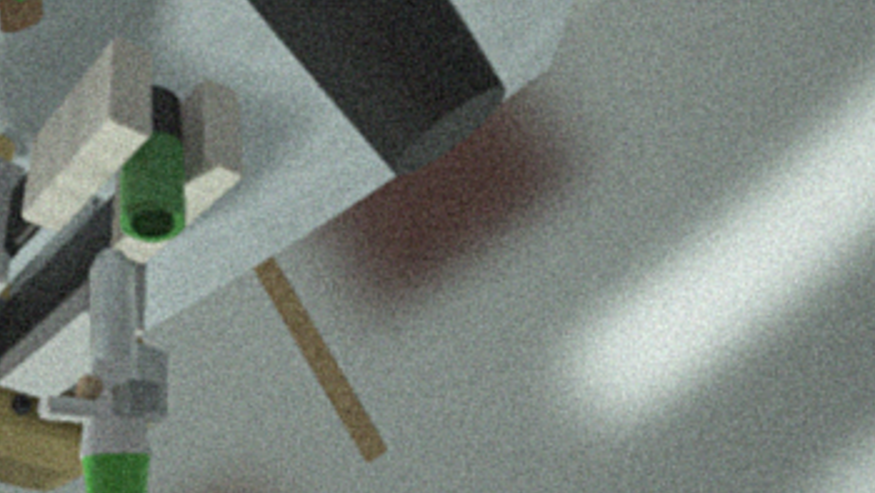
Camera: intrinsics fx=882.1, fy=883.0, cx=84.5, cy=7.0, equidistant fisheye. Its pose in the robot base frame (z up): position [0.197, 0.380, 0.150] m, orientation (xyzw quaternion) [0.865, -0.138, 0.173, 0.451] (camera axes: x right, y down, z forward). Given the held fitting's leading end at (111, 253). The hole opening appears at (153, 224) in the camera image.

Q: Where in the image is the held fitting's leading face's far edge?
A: (111, 257)

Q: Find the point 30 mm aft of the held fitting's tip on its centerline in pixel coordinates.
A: (116, 456)

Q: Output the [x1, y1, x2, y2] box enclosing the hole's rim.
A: [130, 209, 176, 237]

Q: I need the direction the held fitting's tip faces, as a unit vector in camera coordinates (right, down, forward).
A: [-0.01, -0.80, 0.60]

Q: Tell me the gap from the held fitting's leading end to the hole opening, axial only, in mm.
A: 5.5 mm

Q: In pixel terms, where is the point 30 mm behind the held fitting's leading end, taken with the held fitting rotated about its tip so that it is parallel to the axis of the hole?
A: (104, 439)

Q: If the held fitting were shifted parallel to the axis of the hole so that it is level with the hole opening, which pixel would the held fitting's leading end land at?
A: (112, 224)

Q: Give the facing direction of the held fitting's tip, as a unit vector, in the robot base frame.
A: [0.41, -0.05, -0.91]

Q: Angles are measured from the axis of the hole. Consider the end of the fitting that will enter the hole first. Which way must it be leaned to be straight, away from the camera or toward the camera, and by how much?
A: Away from the camera, 16°

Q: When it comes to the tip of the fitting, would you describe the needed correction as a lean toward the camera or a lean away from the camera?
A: Away

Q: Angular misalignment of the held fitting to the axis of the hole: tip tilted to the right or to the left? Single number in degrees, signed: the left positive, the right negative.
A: 3

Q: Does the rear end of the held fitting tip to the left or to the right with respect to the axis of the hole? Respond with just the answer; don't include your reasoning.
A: Right

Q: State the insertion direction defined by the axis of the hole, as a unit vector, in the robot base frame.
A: [0.42, -0.33, -0.85]

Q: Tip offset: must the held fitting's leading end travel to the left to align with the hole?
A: No

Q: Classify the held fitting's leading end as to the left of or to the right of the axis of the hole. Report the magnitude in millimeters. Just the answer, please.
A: Left, 6.1 mm

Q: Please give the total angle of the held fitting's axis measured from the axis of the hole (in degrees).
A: 16°
